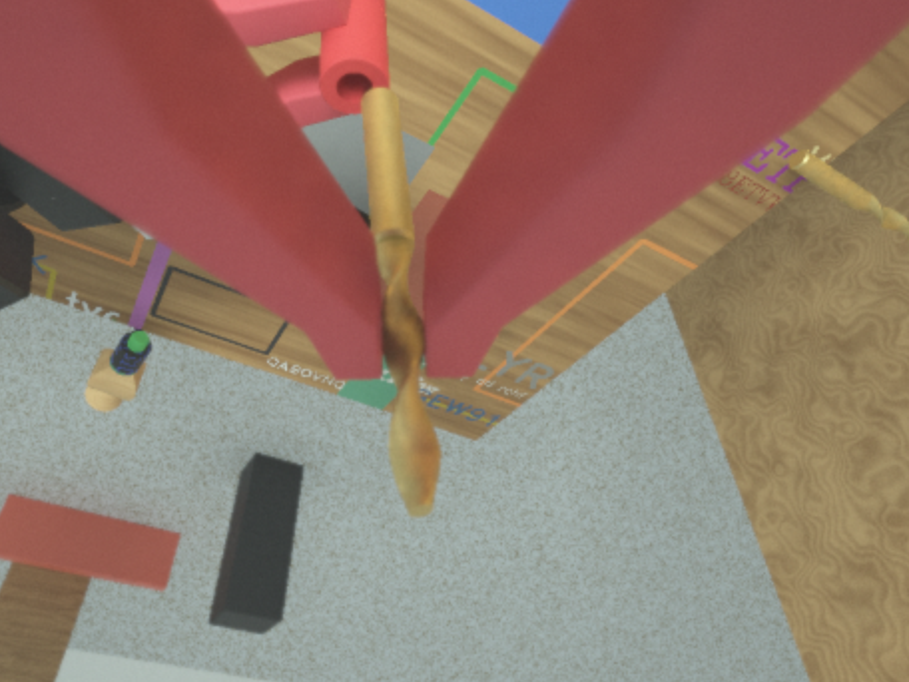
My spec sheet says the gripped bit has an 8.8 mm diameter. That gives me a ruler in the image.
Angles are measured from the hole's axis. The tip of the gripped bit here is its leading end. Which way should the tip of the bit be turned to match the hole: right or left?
Right

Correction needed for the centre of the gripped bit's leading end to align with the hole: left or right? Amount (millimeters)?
left, 5.9 mm

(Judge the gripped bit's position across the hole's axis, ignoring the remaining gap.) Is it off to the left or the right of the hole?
right

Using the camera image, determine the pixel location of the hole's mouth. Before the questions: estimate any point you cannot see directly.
(354, 87)

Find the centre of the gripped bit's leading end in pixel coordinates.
(379, 100)

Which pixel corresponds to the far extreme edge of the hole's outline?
(355, 102)

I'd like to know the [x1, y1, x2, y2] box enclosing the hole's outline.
[336, 72, 373, 102]

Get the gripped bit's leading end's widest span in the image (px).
29 px

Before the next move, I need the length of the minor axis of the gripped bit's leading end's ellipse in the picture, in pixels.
23 px

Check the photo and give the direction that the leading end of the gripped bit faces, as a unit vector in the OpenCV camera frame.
[-0.08, -0.85, 0.52]

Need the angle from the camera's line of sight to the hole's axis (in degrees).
39 degrees

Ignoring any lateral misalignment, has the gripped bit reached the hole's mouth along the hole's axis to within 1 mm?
no

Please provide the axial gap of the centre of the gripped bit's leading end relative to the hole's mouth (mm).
4.5 mm

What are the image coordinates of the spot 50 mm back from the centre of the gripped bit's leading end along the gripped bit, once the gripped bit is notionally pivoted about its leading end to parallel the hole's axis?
(386, 272)

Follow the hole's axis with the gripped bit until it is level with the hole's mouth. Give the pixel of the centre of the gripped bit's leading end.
(378, 87)
